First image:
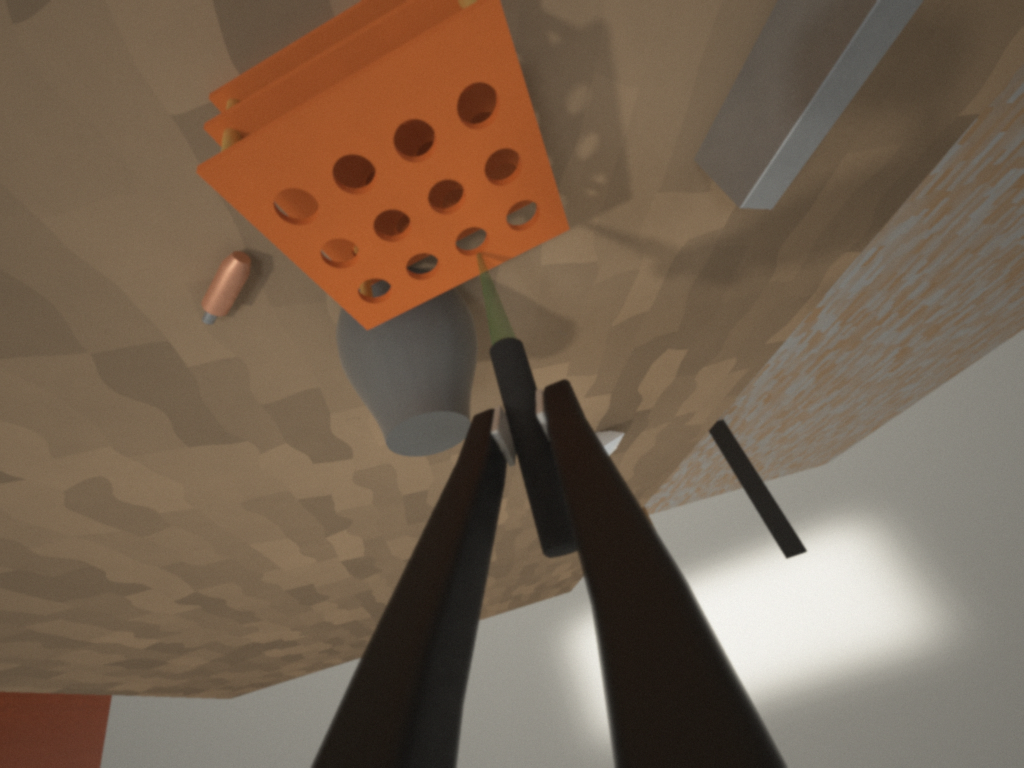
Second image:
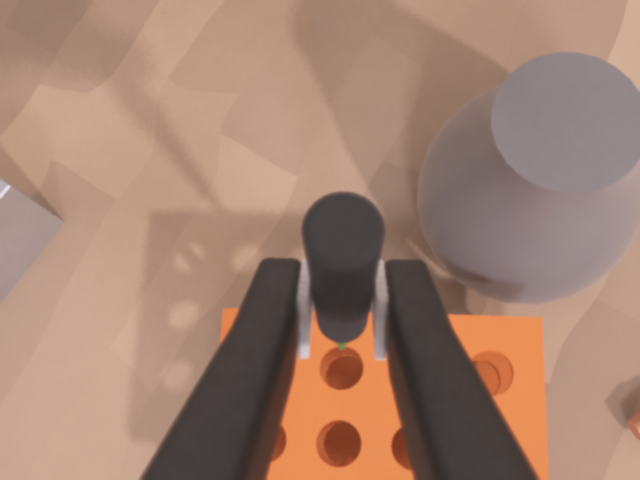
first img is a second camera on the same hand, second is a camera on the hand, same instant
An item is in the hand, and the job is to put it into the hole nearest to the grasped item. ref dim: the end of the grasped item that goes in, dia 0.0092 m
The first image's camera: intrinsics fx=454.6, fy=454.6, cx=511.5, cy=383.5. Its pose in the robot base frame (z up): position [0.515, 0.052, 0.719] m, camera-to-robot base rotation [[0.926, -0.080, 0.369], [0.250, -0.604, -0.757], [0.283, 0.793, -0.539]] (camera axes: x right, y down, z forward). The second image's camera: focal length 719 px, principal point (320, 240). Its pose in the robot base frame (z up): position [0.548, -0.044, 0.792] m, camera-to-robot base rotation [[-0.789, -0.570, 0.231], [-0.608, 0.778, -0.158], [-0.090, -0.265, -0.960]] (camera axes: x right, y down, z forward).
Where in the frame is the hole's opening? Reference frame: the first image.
(472, 241)
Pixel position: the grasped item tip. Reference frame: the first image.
(478, 254)
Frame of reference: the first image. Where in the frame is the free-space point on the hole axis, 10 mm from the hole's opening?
(478, 258)
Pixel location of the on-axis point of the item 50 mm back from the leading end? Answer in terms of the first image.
(507, 354)
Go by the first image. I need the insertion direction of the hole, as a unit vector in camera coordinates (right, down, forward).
[-0.28, -0.79, 0.54]
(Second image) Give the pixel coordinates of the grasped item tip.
(341, 347)
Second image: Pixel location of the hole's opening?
(341, 367)
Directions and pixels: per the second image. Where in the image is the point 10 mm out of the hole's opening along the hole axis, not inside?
(339, 364)
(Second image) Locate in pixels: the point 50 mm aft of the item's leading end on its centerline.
(342, 315)
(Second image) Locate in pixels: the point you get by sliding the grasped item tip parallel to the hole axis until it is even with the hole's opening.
(342, 347)
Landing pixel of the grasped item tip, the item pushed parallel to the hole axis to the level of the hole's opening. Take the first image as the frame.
(477, 252)
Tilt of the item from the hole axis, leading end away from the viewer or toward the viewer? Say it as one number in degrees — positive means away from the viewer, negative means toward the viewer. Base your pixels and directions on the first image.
-2
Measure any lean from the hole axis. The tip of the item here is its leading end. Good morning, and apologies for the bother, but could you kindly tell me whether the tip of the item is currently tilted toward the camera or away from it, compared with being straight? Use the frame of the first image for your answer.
Toward
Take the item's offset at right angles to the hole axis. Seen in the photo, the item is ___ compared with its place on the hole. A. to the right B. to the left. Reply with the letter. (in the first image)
A
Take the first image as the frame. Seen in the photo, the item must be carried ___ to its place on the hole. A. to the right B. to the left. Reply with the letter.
B
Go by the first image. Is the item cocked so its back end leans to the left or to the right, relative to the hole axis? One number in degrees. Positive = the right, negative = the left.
-3
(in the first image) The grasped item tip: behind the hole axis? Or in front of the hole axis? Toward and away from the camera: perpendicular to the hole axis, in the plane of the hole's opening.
behind
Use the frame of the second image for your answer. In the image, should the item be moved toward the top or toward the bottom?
Bottom
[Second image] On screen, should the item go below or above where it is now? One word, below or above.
below
